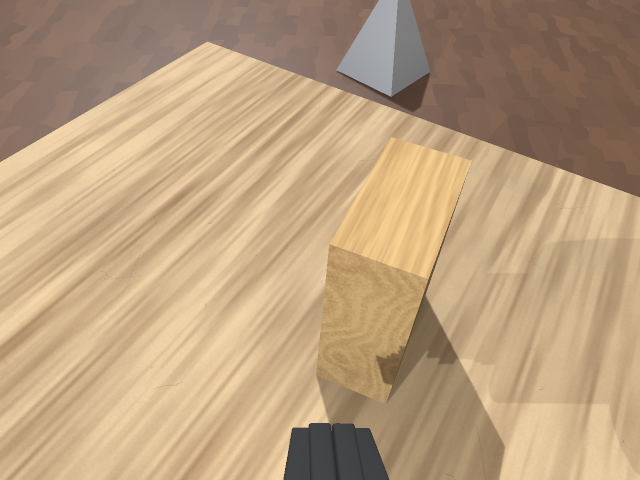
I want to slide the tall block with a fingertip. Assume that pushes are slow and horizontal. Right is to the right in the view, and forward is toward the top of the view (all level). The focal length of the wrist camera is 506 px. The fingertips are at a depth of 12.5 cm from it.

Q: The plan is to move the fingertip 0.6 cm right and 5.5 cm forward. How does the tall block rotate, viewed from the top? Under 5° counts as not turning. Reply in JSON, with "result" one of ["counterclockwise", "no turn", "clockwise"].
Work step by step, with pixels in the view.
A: The push goes from [330, 450] to [347, 276].
In the view, it goes mostly up.
The center of mass is at [388, 275]. Projected to the push's height, it's at [392, 260].
The push's line passes left of the center of mass.
Pushing up, left of the center of mass, turns it clockwise.
Answer: {"result": "clockwise"}
